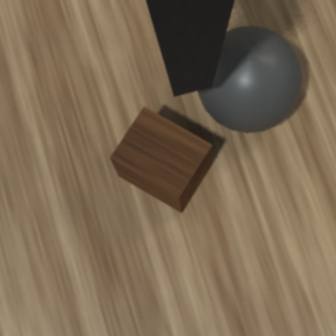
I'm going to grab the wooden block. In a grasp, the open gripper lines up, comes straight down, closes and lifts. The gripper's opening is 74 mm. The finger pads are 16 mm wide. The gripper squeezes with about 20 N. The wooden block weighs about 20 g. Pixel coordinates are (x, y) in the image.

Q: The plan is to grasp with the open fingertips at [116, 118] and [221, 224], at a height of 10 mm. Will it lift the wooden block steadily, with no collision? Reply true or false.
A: true
